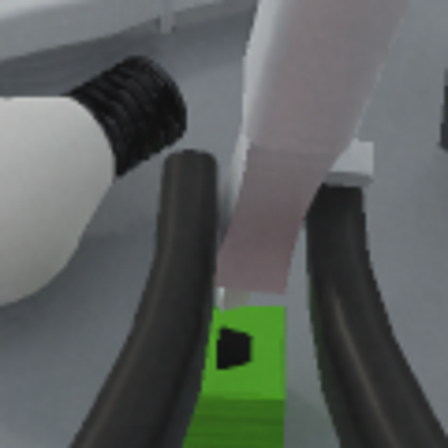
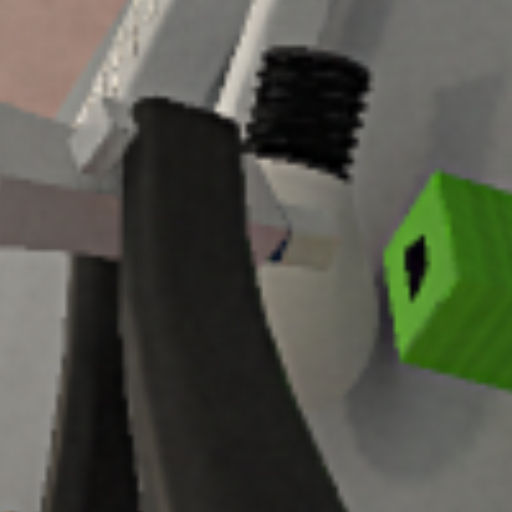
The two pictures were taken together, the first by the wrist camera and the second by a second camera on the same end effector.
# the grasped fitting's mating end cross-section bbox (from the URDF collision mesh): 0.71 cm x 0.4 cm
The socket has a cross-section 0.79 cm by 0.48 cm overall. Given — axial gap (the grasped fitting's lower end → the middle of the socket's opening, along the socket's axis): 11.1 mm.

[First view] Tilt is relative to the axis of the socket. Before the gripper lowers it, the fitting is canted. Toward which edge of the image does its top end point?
Right
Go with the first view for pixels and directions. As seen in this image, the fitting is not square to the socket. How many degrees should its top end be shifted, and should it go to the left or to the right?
9 degrees, to the left
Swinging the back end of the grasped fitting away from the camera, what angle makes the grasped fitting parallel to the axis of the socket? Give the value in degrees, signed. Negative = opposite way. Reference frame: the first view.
19
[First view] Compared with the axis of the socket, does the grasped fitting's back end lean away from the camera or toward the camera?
Toward
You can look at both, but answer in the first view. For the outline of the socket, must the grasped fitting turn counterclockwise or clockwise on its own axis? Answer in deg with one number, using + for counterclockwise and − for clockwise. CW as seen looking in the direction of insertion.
-1
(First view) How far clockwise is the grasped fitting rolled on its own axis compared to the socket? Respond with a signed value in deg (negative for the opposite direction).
-1
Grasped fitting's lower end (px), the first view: (233, 288)
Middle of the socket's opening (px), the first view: (234, 348)
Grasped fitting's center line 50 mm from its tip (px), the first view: (309, 62)
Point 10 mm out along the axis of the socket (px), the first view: (233, 295)
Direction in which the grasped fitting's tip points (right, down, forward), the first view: [-0.17, 0.56, 0.81]
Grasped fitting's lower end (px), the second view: (324, 237)
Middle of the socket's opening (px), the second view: (416, 264)
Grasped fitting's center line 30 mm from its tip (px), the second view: (91, 193)
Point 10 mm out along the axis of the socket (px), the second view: (333, 240)
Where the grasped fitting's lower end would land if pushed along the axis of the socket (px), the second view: (416, 263)
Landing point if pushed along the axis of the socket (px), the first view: (235, 348)
